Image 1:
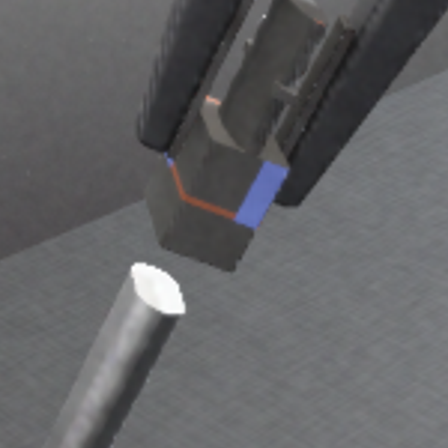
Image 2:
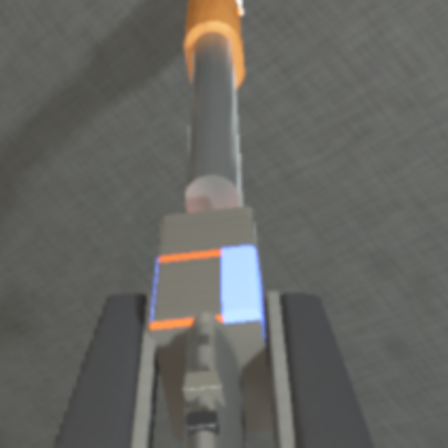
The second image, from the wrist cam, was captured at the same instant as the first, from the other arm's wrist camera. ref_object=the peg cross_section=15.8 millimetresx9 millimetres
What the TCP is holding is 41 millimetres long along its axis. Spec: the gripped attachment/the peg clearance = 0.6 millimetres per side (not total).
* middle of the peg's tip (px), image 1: (157, 288)
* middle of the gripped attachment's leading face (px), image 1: (187, 232)
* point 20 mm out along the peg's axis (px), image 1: (209, 187)
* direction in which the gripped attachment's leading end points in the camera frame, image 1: [-0.41, 0.76, 0.51]
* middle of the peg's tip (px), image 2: (214, 214)
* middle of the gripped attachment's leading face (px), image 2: (215, 264)
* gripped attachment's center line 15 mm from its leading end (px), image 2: (215, 347)
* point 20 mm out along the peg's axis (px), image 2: (214, 309)
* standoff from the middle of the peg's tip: 11 mm
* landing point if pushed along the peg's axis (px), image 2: (215, 214)
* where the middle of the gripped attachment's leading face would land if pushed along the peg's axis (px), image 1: (158, 288)

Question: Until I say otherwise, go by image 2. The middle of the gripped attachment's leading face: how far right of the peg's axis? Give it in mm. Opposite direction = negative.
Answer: 0

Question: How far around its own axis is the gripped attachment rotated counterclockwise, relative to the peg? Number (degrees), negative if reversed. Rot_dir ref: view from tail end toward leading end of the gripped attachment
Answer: 0

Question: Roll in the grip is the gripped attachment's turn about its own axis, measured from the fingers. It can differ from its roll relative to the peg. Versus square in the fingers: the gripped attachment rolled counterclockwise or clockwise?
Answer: counterclockwise
